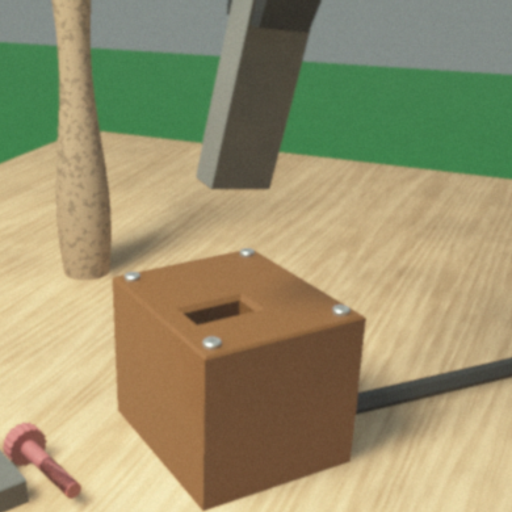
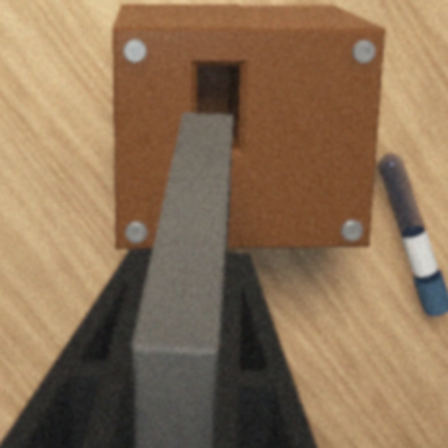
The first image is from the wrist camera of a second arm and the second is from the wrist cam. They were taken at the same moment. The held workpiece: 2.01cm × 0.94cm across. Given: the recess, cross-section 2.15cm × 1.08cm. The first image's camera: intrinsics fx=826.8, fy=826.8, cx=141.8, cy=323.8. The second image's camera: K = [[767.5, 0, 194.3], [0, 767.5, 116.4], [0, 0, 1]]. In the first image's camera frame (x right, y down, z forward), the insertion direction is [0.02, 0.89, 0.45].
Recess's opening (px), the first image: (220,308)
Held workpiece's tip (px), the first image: (232,184)
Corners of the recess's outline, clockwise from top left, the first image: (182,309), (239,295), (257,308), (198,322)
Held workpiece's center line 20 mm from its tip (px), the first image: (248,117)
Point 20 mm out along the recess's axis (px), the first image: (221,250)
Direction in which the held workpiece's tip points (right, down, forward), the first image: [-0.17, 0.86, 0.48]
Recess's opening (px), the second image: (218,109)
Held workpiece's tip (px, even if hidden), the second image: (207,161)
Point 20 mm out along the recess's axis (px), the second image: (225,130)
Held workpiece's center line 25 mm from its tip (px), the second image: (198,228)
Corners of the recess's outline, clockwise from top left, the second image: (197,66), (241,66), (239,150), (196,150)
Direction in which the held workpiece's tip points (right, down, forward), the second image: [0.07, -0.39, 0.92]
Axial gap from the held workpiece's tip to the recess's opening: 42.8 mm
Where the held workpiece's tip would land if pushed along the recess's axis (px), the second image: (195,108)
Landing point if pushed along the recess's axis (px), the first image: (229,315)

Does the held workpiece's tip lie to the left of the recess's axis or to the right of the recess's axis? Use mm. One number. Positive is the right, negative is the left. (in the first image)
2.9

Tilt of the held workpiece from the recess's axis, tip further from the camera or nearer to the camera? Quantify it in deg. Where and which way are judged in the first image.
1 deg further

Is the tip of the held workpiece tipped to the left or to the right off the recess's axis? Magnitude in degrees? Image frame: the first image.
11 deg left

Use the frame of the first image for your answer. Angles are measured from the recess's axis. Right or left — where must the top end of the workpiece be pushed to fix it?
It must be pushed to the left.

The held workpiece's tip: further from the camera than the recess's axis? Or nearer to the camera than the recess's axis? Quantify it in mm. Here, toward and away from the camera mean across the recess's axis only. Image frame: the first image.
4.9 mm nearer
